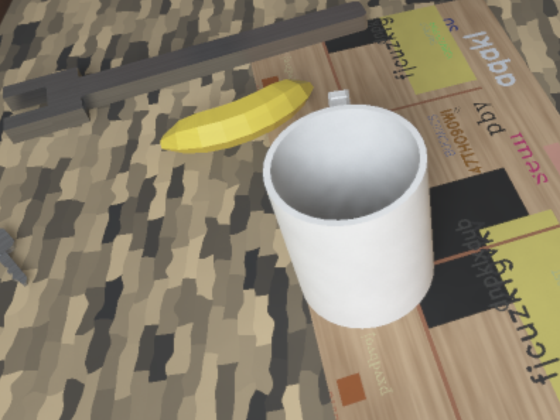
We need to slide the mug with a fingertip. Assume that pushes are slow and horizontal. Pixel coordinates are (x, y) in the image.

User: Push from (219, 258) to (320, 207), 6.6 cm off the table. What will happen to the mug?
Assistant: It slides along with almost no turn.
